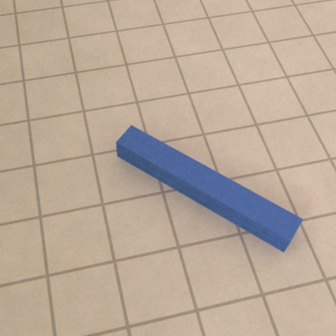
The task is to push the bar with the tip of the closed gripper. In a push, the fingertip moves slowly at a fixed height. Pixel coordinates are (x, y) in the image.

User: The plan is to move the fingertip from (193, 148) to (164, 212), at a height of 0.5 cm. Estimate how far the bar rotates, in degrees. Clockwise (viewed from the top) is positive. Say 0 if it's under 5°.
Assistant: -40
